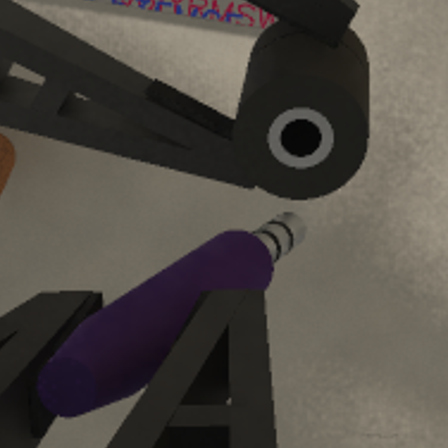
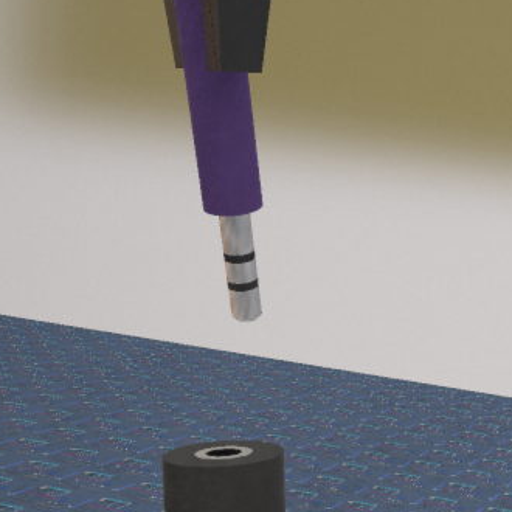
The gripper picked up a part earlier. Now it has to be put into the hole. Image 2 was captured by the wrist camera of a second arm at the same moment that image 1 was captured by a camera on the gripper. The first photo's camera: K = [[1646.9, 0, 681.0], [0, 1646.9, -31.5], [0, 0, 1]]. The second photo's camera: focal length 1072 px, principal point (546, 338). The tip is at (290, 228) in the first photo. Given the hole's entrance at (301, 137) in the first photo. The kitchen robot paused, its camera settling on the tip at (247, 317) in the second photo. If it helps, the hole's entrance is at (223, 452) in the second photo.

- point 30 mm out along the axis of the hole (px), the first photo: (287, 256)
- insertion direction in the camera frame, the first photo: [-0.18, -0.25, 0.95]
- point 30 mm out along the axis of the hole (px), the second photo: (214, 202)
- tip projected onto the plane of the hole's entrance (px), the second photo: (251, 450)
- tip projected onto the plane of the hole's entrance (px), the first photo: (297, 166)
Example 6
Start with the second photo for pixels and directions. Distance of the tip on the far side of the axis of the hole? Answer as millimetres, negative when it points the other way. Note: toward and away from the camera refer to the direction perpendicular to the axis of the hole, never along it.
0
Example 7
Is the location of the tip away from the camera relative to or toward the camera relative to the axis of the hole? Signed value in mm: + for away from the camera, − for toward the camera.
0
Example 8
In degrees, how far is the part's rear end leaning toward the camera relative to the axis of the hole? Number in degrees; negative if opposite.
18
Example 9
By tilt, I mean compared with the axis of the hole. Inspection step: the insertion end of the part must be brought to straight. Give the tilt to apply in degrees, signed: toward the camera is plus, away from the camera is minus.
18°
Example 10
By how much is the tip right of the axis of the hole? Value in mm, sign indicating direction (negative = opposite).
3
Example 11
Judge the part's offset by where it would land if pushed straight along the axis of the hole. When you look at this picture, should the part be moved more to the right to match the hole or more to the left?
left
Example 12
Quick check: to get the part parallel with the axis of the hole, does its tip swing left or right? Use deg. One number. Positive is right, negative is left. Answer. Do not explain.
-5
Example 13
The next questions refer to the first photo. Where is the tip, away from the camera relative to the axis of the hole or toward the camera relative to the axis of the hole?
away
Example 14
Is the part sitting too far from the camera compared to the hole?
Yes
